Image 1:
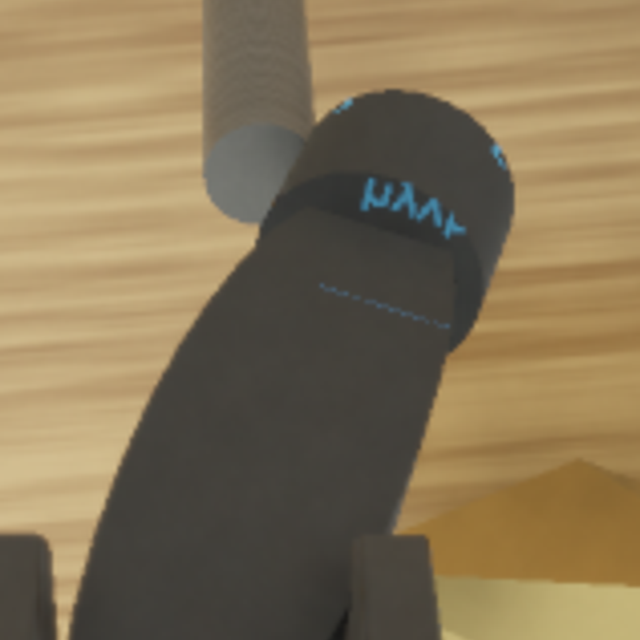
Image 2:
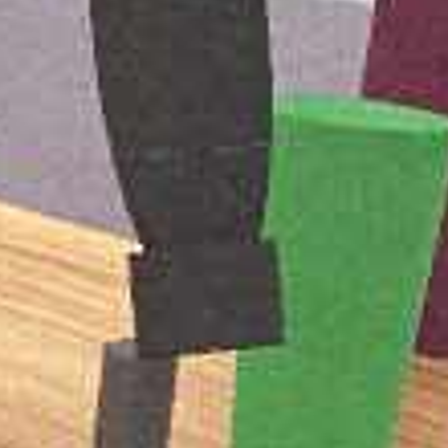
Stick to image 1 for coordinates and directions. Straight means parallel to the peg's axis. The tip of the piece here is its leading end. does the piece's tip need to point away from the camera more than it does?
no
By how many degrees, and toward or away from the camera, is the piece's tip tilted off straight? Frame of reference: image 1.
2 degrees, away from the camera.
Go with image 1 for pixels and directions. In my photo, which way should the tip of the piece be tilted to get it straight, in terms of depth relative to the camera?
Toward the camera
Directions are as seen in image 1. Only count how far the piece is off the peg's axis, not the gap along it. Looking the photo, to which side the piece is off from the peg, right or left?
Right
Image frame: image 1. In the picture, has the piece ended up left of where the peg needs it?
No
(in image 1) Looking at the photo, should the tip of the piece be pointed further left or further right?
It should be pointed further left.
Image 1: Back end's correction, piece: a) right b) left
a
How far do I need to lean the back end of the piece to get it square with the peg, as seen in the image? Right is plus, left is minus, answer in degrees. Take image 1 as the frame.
18°
